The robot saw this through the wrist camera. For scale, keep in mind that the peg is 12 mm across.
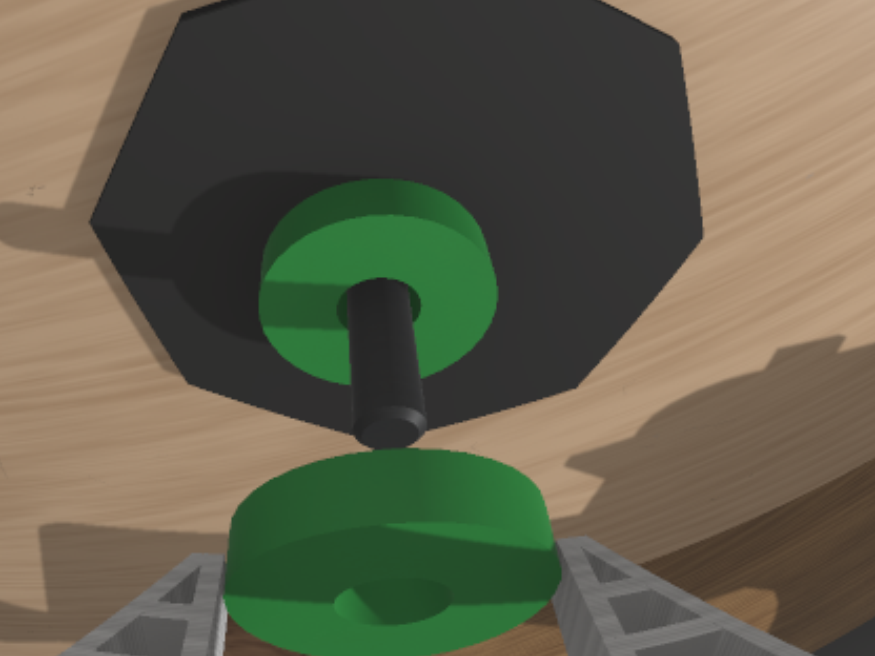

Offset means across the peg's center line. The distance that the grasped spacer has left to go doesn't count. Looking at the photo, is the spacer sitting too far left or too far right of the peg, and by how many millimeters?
Too far left, 1.5 mm
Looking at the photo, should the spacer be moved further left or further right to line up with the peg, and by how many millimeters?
Further right, 1.5 mm
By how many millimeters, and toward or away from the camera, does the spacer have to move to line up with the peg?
1.2 mm toward the camera.
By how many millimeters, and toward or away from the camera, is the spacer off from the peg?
1.2 mm away from the camera.
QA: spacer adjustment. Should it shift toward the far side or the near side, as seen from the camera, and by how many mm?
Near side, 1.2 mm
